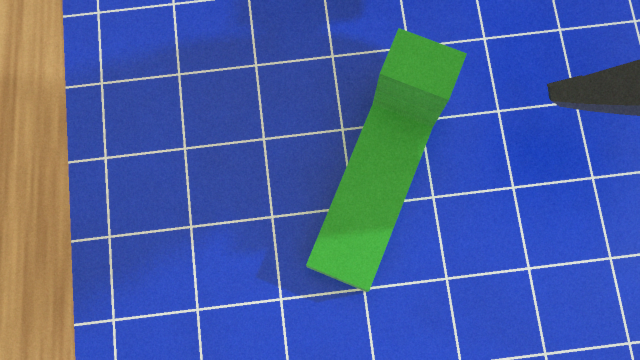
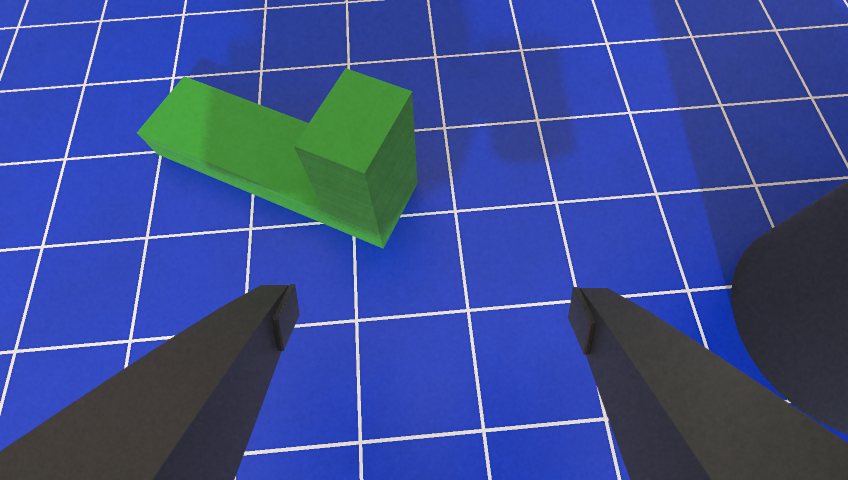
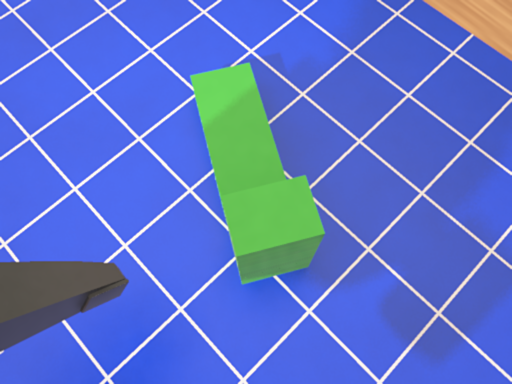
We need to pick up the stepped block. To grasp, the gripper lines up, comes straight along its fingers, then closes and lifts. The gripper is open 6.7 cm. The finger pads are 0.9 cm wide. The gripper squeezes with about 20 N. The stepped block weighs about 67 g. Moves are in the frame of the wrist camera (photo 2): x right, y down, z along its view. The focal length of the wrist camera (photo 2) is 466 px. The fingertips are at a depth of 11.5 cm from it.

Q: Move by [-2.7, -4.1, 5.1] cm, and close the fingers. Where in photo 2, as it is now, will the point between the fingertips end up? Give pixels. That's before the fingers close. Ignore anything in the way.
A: [353, 167]

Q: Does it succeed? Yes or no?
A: Yes
